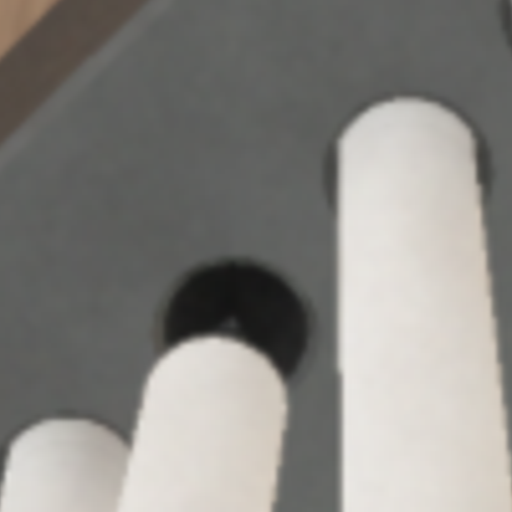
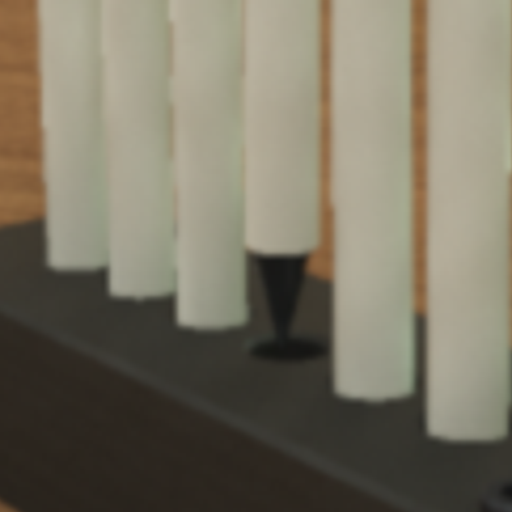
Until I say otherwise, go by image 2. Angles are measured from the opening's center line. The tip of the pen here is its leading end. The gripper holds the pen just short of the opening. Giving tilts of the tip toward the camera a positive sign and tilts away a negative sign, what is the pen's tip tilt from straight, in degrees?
-3°
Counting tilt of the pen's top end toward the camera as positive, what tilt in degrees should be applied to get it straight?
-3°
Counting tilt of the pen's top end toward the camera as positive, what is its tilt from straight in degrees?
3°
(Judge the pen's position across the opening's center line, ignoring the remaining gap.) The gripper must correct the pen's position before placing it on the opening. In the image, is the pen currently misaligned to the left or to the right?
To the left
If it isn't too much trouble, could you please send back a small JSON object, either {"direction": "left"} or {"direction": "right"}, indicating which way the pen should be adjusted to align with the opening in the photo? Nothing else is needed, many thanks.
{"direction": "right"}
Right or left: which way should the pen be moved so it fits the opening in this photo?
right
